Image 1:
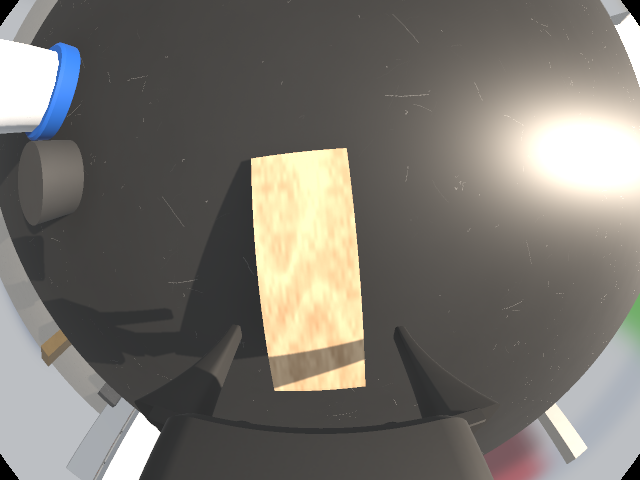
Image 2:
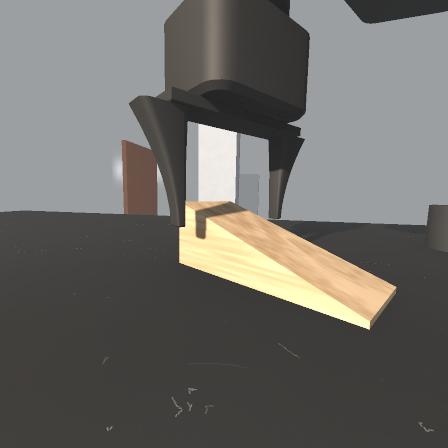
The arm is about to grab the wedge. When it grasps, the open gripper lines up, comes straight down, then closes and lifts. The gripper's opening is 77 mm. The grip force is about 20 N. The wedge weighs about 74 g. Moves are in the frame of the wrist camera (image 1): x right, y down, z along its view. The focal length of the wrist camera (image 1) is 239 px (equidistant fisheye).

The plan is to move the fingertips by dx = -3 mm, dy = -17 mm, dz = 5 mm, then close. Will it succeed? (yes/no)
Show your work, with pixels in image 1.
Open fingertips: (236, 295) and (388, 297)
Their height above the table: 20 mm
Way in: clear.
The fingers overlap it by 9 mm from their tips.
Width at the pads: 47 mm
Once gripped, the pads press on it about 5° from head-on.
Weight: about 74 g
Center of mass: (312, 299), 4 mm horizontally from the middle of where it's gripped
The pads can hold that.
Answer: yes
